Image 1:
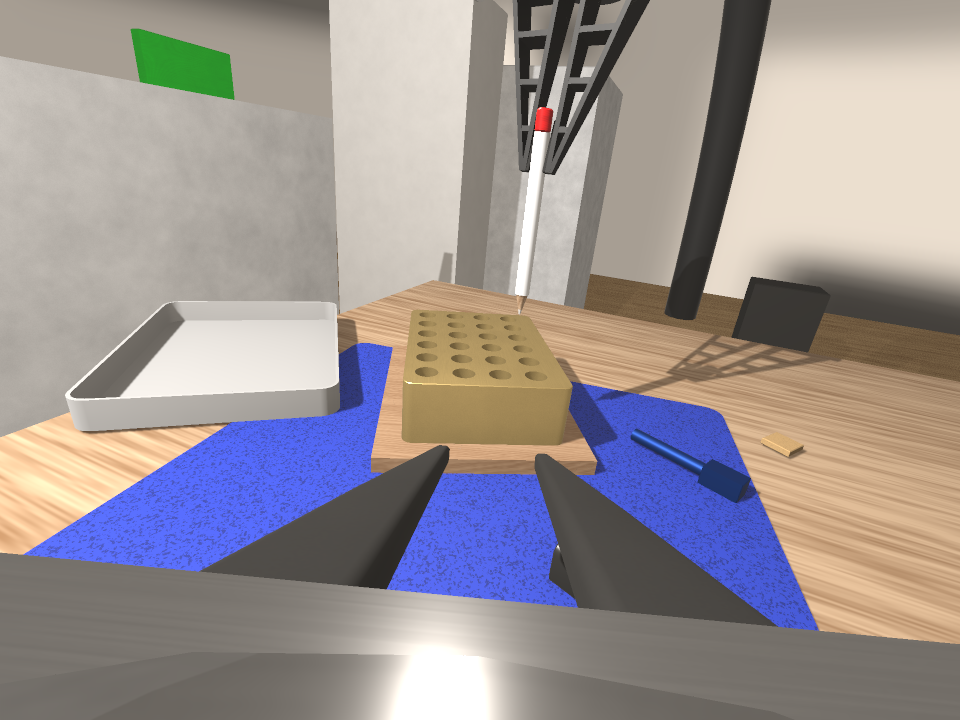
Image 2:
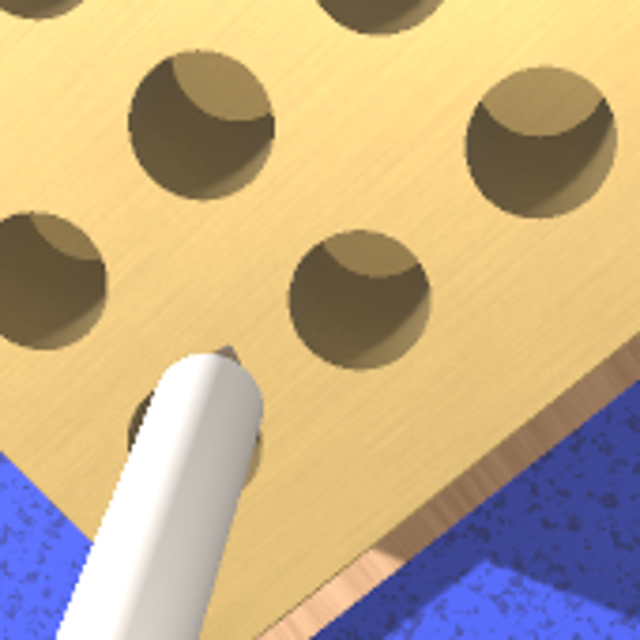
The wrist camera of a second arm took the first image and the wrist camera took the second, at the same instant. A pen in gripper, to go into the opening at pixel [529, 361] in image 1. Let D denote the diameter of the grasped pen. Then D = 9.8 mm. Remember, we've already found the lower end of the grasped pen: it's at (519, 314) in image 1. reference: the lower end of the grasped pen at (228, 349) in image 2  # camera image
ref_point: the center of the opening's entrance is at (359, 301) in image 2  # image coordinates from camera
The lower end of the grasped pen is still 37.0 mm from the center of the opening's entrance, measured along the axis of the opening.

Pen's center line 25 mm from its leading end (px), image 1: (523, 279)
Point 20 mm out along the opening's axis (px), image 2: (345, 365)
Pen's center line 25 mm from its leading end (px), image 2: (193, 451)
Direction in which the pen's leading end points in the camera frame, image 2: [0.14, -0.55, 0.82]
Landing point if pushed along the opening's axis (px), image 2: (269, 231)
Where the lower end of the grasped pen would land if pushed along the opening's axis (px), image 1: (513, 362)
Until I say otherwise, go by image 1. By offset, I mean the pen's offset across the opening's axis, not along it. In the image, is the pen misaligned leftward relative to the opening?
Yes
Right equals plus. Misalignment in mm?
-11 mm
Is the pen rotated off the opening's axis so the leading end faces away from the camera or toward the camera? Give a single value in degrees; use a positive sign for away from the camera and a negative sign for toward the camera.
0
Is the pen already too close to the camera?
Yes
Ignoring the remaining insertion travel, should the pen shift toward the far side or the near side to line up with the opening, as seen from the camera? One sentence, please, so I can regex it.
It should shift toward the far side.
